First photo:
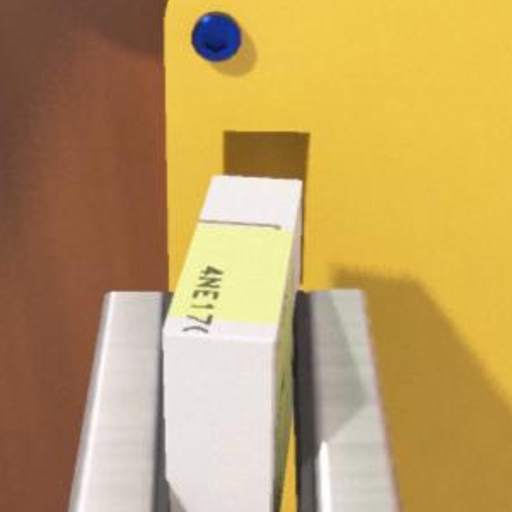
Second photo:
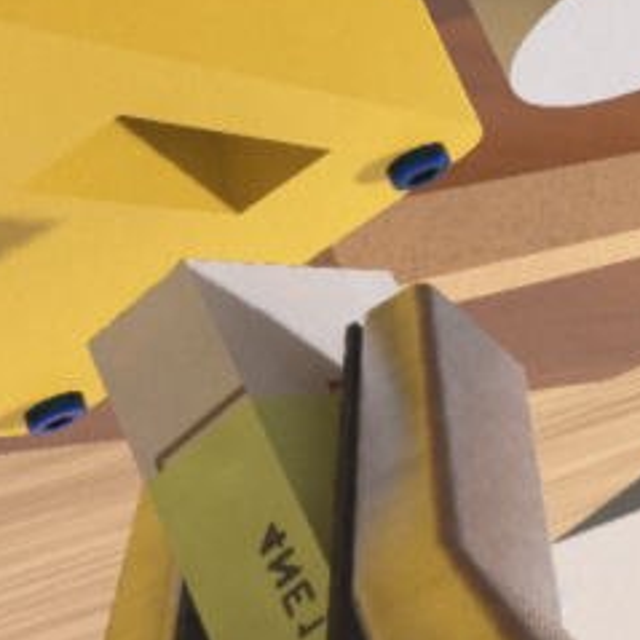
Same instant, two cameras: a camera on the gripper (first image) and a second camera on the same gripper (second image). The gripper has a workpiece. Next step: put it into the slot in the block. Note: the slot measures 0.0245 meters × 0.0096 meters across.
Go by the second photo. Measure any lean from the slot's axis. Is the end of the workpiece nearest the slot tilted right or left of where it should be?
left
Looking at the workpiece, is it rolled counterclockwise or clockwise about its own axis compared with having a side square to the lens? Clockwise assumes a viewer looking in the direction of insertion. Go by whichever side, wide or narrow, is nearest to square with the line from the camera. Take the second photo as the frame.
Counterclockwise
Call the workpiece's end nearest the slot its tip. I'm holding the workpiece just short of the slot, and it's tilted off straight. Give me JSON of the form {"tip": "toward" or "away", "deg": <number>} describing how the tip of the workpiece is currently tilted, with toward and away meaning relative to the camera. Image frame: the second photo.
{"tip": "away", "deg": 3}
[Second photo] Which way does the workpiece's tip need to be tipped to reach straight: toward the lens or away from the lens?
Toward the lens, by 3°.
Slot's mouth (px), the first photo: [265, 229]
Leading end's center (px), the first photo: [257, 279]
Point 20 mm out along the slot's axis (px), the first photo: [263, 341]
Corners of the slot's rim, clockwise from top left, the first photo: [222, 130], [310, 132], [304, 322], [222, 321]
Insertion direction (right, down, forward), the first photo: [0.00, -0.32, 0.95]
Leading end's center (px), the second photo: [248, 302]
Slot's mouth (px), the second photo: [185, 169]
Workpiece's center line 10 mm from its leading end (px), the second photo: [312, 436]
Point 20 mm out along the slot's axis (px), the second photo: [284, 442]
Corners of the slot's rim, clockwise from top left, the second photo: [13, 191], [120, 114], [332, 150], [239, 215]
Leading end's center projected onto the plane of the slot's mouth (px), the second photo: [197, 164]
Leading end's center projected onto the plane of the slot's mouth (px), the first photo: [258, 225]
